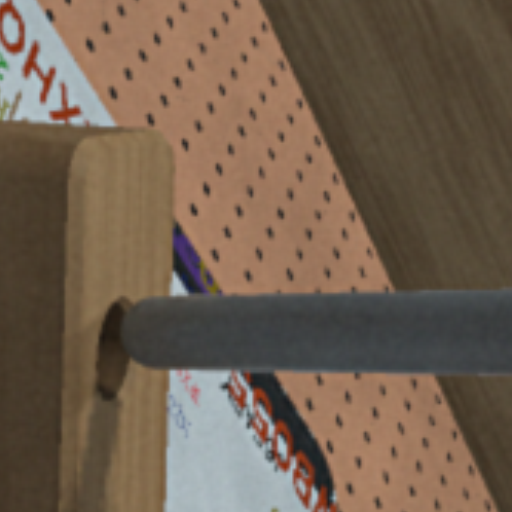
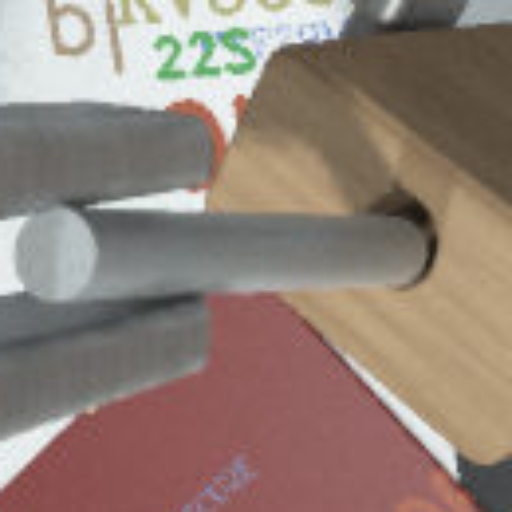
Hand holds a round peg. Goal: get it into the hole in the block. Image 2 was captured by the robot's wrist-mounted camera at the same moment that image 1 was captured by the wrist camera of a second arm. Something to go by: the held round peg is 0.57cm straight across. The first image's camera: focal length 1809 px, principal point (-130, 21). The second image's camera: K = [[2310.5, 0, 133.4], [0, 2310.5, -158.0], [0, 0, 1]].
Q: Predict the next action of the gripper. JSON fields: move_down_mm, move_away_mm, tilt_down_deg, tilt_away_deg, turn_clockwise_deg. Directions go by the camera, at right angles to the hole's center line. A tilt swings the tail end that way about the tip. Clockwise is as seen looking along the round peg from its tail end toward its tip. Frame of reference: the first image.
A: {"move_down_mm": 1.6, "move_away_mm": 0.4, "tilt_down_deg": 5, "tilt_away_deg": 16, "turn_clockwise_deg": 0}
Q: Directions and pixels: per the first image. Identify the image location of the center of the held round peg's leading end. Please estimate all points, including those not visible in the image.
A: (128, 332)
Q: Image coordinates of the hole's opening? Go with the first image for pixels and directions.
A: (118, 352)
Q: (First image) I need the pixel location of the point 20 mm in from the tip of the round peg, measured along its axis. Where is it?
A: (356, 332)
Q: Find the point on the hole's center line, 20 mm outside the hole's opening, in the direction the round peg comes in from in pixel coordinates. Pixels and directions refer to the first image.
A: (374, 385)
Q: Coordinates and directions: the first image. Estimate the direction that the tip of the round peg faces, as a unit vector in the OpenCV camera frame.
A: [-0.70, 0.12, 0.70]
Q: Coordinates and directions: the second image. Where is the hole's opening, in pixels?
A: (395, 238)
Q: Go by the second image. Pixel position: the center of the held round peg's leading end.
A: (404, 250)
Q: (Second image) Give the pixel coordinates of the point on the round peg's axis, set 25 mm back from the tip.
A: (286, 251)
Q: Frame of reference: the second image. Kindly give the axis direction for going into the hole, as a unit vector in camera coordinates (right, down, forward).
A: [0.67, 0.00, 0.75]
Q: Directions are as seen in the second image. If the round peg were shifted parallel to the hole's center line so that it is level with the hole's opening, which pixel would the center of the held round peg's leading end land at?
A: (410, 249)
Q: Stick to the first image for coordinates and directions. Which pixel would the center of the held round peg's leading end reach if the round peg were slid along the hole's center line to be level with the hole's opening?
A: (118, 331)
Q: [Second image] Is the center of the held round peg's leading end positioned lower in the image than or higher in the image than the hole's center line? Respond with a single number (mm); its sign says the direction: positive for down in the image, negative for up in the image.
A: 1.1
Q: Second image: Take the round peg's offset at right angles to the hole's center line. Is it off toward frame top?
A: No
